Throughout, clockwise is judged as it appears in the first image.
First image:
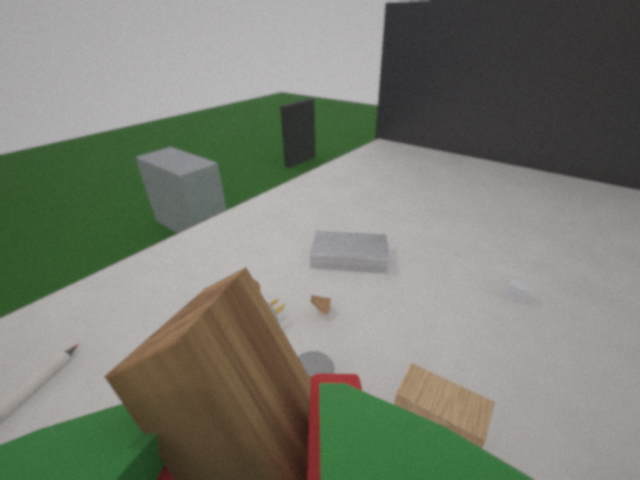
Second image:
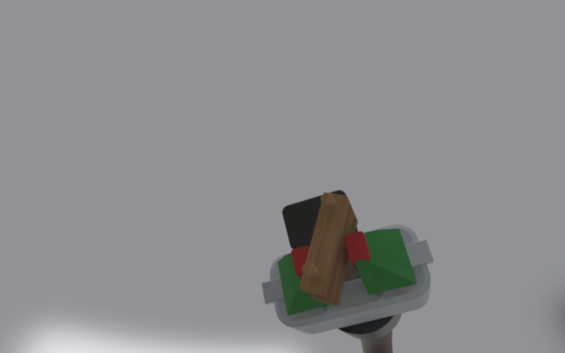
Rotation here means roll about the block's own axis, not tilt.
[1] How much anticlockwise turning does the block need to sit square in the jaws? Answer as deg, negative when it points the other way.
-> -27

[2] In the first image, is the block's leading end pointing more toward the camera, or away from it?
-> Away

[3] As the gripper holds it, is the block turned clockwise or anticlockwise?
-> Anticlockwise
